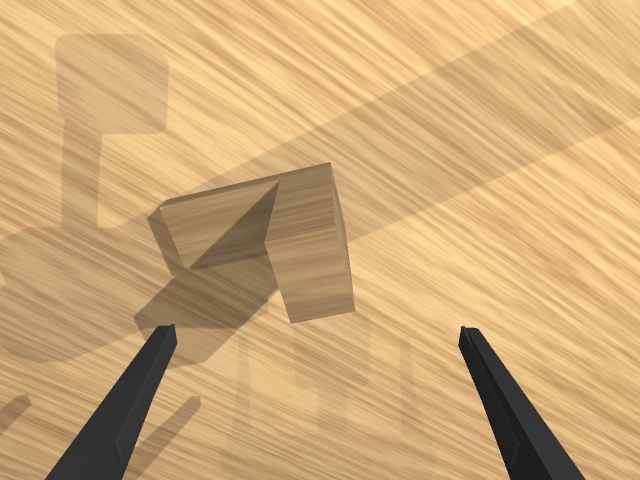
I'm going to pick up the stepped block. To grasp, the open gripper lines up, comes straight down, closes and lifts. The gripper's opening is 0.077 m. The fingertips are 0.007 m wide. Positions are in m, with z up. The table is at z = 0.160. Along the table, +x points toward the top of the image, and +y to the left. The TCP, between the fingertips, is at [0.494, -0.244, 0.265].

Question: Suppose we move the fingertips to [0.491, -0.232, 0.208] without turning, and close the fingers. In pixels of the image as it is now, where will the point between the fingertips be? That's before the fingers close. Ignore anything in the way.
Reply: [286, 249]

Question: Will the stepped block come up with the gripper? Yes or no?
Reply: Yes

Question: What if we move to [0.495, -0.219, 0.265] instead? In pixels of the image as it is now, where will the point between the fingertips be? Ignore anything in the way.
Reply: [225, 332]

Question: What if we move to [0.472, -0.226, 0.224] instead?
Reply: [271, 313]

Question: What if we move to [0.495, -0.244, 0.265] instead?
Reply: [317, 332]

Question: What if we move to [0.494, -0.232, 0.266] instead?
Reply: [272, 336]

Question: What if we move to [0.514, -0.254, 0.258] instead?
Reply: [353, 256]

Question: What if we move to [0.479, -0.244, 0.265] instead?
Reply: [318, 375]

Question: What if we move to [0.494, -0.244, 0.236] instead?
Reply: [318, 279]
